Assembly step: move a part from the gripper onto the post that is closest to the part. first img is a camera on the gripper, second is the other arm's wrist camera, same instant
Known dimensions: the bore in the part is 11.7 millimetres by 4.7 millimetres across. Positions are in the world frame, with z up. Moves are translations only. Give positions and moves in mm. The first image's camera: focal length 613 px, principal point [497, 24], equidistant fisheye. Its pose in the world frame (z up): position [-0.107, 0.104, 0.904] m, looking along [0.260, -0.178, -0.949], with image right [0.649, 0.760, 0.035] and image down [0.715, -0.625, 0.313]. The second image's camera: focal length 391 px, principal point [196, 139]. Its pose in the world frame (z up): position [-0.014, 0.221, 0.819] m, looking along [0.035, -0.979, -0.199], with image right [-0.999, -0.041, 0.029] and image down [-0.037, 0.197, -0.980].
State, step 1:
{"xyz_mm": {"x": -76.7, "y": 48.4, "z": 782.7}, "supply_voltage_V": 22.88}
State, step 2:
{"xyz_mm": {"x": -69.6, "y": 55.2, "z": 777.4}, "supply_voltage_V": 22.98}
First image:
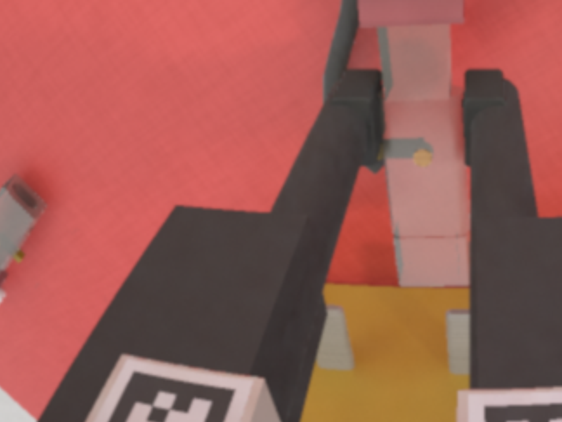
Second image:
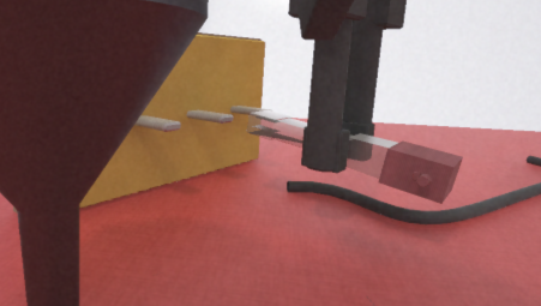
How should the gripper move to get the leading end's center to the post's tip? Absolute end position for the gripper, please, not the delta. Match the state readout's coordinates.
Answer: {"x": -55.2, "y": 52.2, "z": 777.3}
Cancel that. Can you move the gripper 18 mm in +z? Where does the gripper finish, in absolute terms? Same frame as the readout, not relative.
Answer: {"x": -69.6, "y": 55.2, "z": 795.4}
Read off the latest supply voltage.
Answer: 22.98 V
